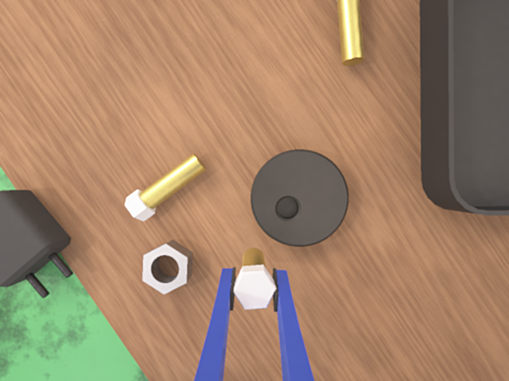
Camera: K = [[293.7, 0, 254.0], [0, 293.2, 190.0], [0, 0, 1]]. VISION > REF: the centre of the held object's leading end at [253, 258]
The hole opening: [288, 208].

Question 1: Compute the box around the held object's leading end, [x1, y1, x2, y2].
[242, 247, 264, 268]
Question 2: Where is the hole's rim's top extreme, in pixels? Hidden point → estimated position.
[288, 197]
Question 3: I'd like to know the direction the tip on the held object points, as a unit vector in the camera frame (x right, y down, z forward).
[-0.01, -0.03, 1.00]
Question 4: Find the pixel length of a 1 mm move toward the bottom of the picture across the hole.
1.7
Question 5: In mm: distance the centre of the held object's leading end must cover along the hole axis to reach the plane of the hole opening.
Unclear from nearly end-on: roughly 0 to 18 mm. A side view would settle it.
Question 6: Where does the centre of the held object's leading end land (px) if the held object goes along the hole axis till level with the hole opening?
[253, 257]
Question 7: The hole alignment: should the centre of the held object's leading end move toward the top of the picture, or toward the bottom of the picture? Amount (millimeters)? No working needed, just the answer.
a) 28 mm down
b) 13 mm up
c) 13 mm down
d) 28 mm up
d
